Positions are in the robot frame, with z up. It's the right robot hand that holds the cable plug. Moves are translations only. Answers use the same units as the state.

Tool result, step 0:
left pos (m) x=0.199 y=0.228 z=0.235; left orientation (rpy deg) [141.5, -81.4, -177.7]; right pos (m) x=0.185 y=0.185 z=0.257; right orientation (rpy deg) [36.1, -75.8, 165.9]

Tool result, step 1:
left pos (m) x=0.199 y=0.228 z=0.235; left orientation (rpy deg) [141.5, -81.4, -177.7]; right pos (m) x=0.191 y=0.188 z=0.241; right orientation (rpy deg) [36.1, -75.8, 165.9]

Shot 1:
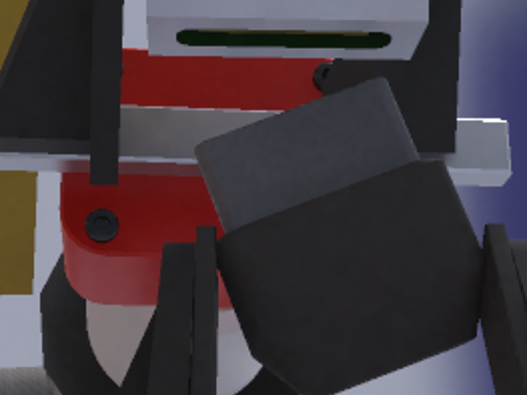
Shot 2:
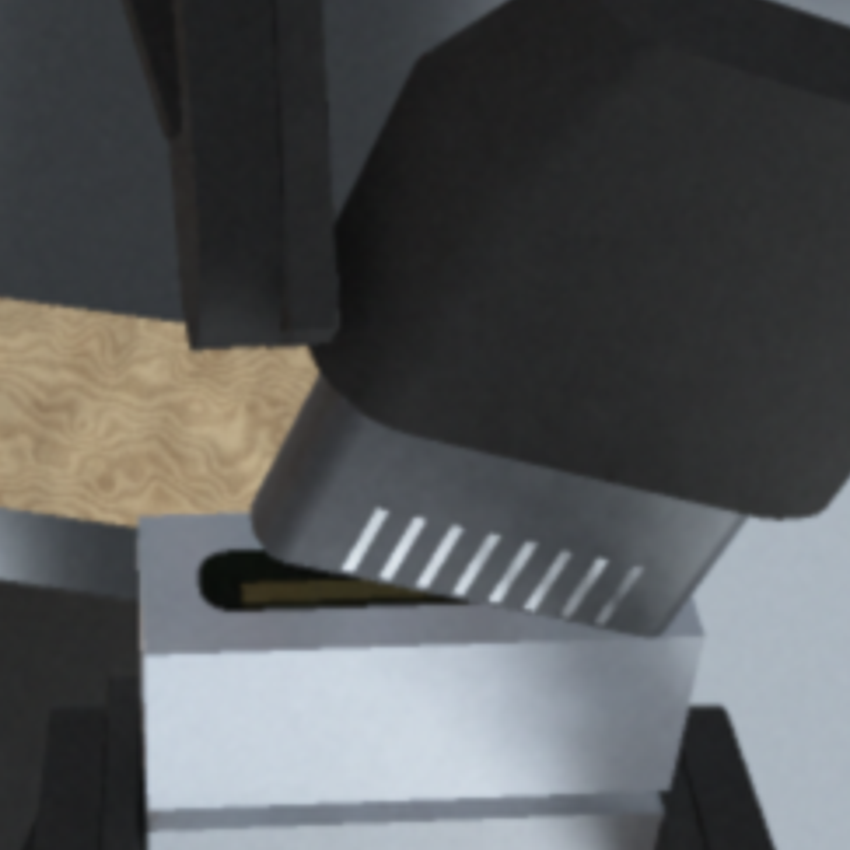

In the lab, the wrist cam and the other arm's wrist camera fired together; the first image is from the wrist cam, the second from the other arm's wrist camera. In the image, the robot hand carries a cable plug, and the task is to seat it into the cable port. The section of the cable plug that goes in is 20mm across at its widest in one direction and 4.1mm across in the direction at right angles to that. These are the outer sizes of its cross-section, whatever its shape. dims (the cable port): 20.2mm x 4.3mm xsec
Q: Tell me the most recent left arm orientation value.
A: [141.5, -81.4, -177.7]

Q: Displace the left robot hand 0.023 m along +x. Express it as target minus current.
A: x=0.023 y=0.000 z=0.000

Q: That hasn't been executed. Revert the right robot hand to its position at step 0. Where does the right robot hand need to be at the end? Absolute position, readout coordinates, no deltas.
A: x=0.185 y=0.185 z=0.257
